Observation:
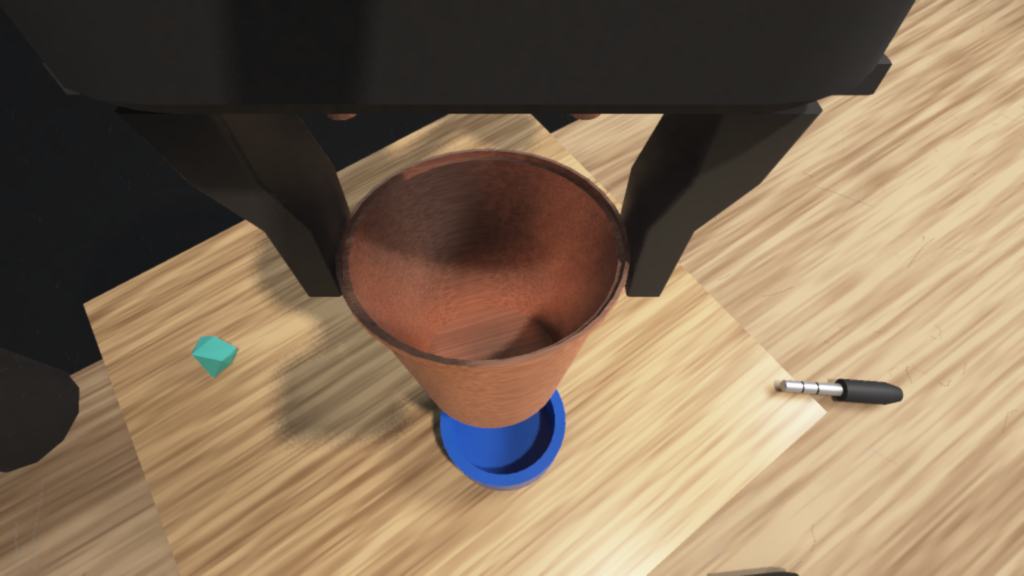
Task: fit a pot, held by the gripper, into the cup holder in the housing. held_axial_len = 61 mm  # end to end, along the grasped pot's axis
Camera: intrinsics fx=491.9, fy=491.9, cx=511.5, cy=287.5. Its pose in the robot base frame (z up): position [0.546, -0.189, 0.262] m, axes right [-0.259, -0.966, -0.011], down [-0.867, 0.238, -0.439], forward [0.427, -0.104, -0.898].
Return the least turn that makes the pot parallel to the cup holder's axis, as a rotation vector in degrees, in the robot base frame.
[-4, -11, 0]
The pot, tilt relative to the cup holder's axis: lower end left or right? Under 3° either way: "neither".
neither
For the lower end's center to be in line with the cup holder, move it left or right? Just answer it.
Right
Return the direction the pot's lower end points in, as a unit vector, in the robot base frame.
[-0.19, 0.06, -0.98]
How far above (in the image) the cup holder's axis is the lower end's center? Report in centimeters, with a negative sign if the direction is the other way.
0.5
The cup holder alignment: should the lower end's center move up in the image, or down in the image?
Down
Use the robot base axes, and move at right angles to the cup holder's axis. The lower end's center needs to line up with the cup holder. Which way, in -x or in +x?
-x
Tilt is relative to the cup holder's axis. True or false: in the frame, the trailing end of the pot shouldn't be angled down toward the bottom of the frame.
False
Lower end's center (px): (491, 362)
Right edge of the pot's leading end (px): (560, 362)
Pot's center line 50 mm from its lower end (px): (485, 266)
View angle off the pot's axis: 29°
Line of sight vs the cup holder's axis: 11°
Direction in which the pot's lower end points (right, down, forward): [0.00, 0.61, 0.79]
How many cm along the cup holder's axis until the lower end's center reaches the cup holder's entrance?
Unclear from nearly end-on: roughly 5.5 to 8 cm. A side view would help.
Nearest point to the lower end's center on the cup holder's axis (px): (497, 376)
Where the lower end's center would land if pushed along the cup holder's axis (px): (499, 408)
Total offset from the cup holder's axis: 0.5 cm
